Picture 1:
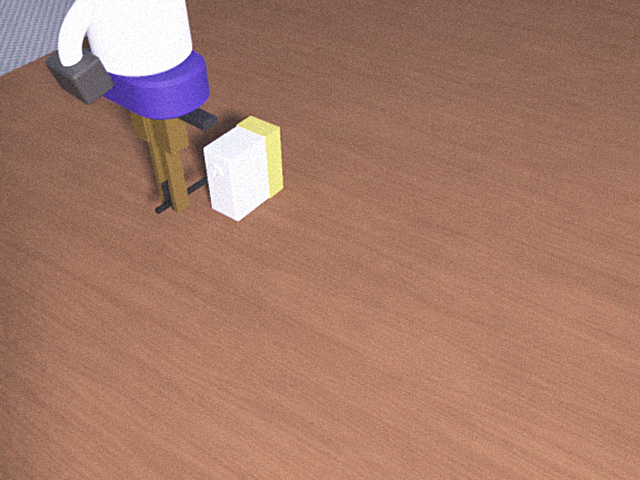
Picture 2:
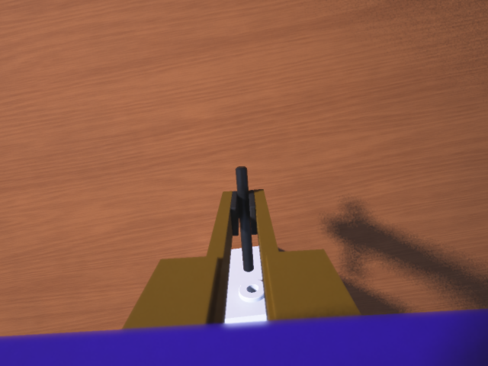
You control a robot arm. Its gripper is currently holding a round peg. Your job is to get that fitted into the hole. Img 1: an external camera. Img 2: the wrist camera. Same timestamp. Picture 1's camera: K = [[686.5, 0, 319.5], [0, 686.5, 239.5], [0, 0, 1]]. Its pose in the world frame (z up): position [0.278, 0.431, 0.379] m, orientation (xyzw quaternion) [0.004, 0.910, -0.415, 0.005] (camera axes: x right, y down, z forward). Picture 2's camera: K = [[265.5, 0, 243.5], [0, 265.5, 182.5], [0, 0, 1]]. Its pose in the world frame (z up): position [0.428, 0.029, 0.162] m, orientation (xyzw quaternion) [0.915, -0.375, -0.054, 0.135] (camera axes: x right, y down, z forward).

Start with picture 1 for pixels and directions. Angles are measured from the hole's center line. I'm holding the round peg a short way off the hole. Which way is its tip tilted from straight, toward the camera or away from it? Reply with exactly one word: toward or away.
toward
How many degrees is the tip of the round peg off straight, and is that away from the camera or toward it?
4°, toward the camera
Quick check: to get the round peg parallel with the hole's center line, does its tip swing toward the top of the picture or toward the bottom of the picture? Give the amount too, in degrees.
up, 2°
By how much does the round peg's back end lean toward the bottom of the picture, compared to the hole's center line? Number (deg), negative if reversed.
-2
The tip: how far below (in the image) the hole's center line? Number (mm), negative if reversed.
0.6
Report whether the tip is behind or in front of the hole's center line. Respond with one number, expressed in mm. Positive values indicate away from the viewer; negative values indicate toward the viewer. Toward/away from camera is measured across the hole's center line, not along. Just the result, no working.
-0.2
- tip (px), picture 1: (206,179)
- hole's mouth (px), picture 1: (215,172)
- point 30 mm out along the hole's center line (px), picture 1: (189,190)
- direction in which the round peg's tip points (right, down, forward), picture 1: [0.65, -0.52, 0.56]
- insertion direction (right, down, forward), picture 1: [0.59, -0.53, 0.60]
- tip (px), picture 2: (248,270)
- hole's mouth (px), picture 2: (252,288)
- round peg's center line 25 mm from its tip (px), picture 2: (245,224)
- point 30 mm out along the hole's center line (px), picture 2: (244,236)
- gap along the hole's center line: 10.9 mm
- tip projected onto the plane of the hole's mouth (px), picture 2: (251,288)
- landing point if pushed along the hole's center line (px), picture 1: (215,173)
